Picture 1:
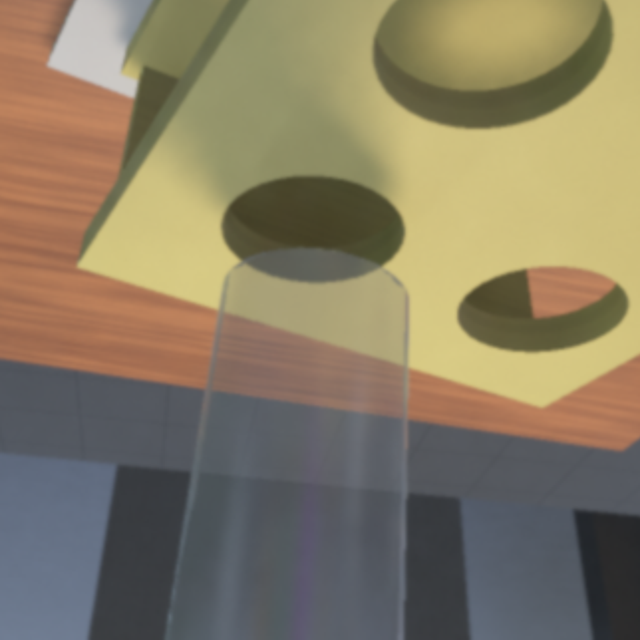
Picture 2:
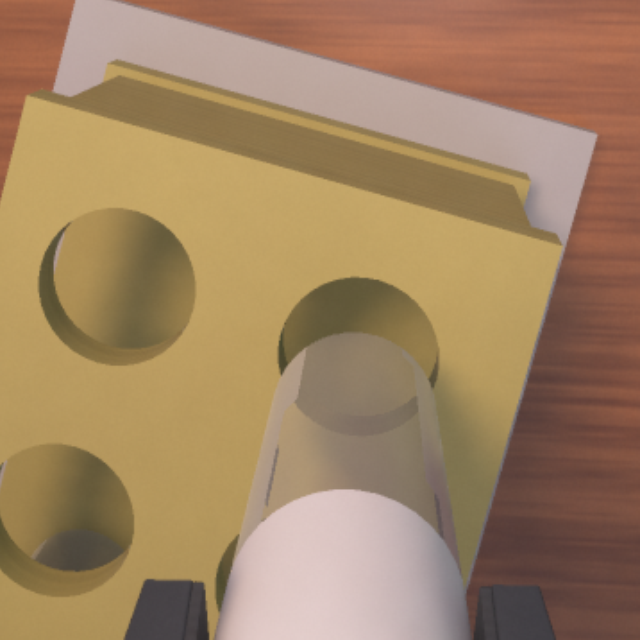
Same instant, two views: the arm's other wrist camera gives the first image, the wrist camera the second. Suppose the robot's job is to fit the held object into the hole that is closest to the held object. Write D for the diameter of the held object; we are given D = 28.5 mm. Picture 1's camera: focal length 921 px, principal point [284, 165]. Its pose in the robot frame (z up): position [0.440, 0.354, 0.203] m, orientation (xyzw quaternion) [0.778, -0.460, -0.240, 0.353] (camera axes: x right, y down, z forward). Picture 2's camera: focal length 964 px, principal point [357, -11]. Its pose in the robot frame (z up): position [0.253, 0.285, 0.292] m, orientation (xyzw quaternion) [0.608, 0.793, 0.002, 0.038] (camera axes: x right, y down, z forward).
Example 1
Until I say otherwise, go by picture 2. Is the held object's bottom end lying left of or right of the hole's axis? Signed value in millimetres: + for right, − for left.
+0.5
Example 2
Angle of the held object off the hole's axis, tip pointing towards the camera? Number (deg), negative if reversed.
-3
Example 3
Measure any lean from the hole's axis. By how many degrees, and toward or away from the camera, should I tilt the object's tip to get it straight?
3 degrees, toward the camera.
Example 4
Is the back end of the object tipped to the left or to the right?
right
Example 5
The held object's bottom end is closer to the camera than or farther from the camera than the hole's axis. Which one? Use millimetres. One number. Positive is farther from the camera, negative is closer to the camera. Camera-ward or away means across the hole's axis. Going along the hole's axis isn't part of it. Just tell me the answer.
+3.8
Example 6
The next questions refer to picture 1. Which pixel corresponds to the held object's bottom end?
[315, 293]
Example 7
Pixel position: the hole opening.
[312, 233]
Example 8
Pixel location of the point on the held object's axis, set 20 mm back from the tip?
[304, 419]
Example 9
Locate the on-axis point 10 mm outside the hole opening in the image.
[310, 285]
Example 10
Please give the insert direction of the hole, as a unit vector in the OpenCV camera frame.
[0.05, -0.77, 0.64]
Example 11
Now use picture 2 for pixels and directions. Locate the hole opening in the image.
[358, 357]
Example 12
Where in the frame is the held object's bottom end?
[354, 412]
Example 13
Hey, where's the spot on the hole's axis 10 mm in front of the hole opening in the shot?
[355, 381]
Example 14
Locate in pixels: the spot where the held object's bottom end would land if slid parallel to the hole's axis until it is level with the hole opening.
[358, 377]
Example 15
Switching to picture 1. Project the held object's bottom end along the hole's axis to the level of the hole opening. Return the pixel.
[317, 220]
